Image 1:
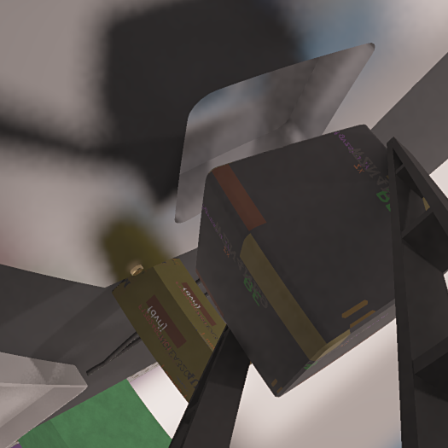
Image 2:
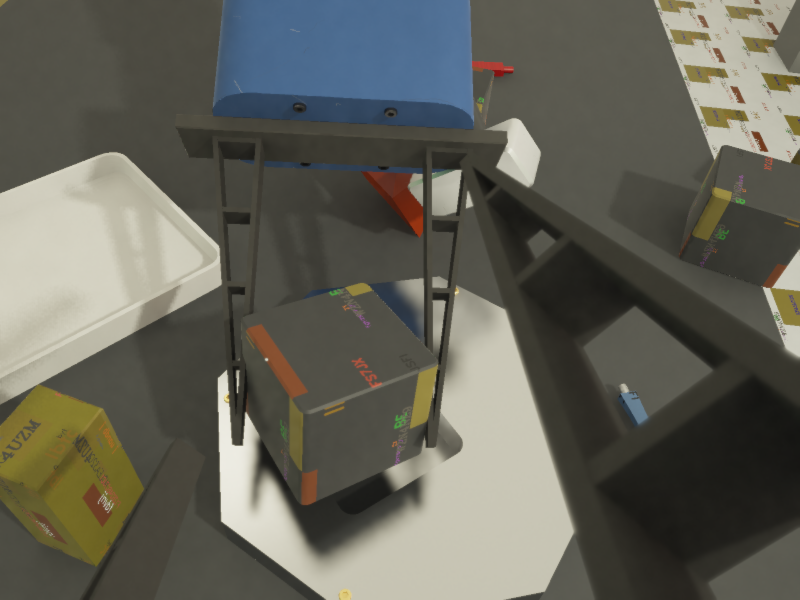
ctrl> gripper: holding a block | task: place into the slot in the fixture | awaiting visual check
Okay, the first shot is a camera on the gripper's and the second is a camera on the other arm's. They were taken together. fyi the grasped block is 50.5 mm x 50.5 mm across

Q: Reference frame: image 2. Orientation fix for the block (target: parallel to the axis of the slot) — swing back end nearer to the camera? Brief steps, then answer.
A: If it were straight, the block would be seen about 31° from end-on
It's seen about 41° from end-on
Its back end leans 41 - 31 = 10° further from the camera, so its leading end points nearer to the camera
Answer: Yes
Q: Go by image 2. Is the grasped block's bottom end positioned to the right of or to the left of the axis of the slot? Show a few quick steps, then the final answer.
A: Leading end at (332, 431), slot at (371, 427)
Gap along the axis ≈ 11.4 mm
Pushed straight in, it lands at (333, 446)
Its miss has a component of 38.2 px to the left
Scale that way ≈ 2.53 px/mm
Offset = 38.2 / 2.53 = 15.1 mm
Answer: Left
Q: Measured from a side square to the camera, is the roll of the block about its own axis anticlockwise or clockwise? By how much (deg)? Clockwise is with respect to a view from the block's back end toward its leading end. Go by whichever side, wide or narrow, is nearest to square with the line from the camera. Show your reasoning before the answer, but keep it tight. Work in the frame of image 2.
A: Across its leading end, its midline runs from (272, 455) to (387, 409)
Square to the camera, that would run from (267, 428) to (396, 433)
So it's rolled about 31° anticlockwise
Answer: Anticlockwise, 31 degrees
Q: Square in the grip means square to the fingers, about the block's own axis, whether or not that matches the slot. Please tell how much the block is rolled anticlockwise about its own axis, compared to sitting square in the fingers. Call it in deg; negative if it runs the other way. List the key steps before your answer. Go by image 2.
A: Across its leading end, its midline runs from (272, 455) to (387, 409)
Square in the fingers, that would run from (267, 429) to (396, 433)
So it's rolled about 30° anticlockwise
Answer: 30
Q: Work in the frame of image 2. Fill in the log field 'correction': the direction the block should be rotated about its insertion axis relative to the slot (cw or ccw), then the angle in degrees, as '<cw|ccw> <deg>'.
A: ccw 2
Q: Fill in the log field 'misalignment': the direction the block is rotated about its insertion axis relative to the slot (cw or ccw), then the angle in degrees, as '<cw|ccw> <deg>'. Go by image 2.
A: cw 2
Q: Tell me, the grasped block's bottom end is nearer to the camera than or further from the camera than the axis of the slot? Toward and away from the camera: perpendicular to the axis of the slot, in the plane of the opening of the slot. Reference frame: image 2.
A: Nearer
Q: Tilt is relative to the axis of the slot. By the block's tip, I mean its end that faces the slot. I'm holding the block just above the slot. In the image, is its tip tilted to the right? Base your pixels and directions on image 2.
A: No
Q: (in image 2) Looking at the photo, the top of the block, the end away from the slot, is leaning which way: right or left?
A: right
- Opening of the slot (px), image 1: (269, 135)
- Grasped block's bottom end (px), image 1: (274, 200)
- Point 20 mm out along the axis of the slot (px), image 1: (313, 192)
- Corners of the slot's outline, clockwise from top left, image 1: (191, 99), (381, 39), (310, 155), (173, 228)
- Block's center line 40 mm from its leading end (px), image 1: (355, 311)
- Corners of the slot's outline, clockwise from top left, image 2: (276, 408), (391, 351), (468, 446), (347, 520)
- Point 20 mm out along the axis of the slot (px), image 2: (373, 399)
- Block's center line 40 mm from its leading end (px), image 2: (337, 352)
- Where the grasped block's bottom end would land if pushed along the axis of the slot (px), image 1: (252, 171)
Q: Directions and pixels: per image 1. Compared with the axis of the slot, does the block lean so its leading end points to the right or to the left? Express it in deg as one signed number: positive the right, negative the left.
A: 2
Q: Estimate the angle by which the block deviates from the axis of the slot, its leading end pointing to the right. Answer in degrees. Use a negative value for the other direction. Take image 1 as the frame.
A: 2
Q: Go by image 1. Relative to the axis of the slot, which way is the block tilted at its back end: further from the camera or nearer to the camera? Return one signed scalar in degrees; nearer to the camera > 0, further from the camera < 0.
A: 11
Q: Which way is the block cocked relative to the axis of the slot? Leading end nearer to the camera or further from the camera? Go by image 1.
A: Further
